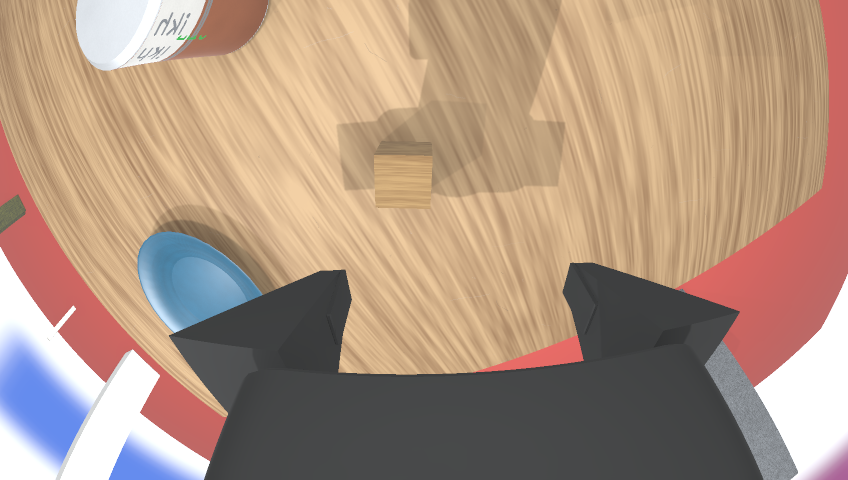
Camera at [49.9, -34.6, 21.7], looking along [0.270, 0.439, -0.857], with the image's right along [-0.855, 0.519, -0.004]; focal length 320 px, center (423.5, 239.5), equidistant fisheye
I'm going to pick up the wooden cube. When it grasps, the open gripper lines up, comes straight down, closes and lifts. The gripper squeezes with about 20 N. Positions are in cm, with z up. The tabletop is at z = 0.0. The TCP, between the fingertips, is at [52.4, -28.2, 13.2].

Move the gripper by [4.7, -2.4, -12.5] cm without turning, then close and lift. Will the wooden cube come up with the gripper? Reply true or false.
false

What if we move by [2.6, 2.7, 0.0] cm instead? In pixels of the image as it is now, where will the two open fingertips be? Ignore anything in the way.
[343, 350] and [524, 346]

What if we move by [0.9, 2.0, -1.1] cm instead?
[367, 308] and [549, 302]

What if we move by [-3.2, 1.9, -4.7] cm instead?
[448, 221] and [597, 219]

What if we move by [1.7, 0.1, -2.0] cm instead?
[329, 270] and [513, 266]
